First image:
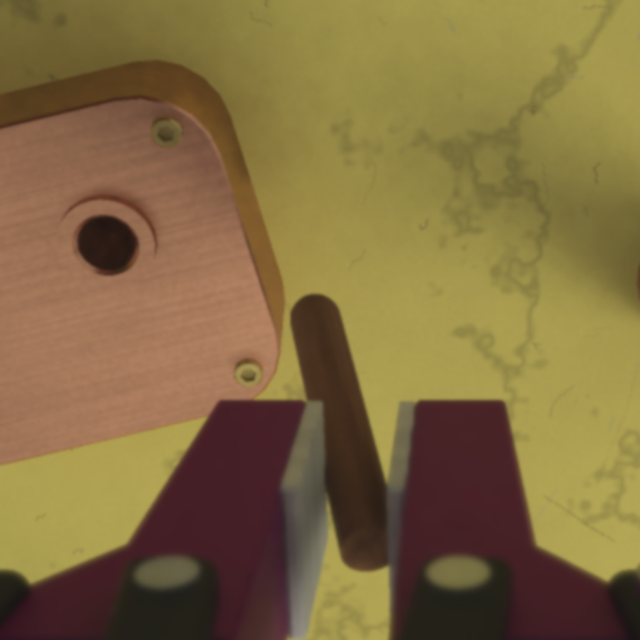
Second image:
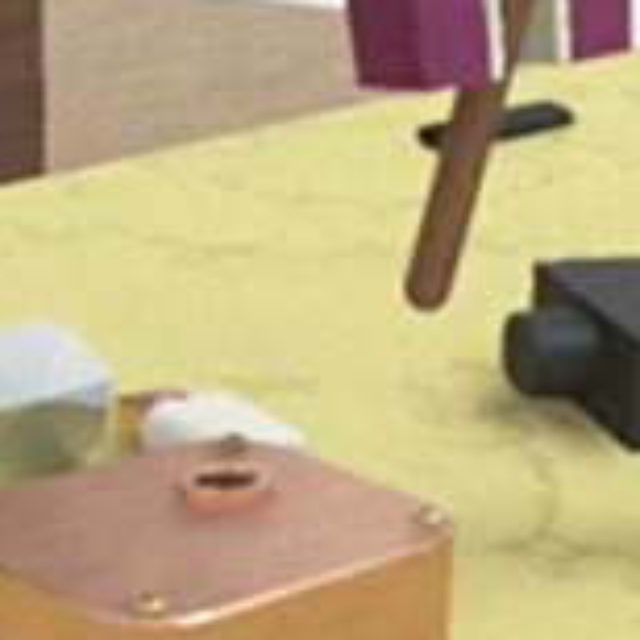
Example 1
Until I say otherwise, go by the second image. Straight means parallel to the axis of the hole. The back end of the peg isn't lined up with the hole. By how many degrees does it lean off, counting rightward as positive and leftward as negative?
+12°
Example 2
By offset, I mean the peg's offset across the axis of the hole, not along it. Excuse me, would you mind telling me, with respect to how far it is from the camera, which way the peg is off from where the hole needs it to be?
Too far from the camera
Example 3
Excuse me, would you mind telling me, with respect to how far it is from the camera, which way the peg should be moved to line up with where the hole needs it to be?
Nearer the camera
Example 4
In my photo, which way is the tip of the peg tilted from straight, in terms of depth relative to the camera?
Away from the camera
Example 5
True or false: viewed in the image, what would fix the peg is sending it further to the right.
False
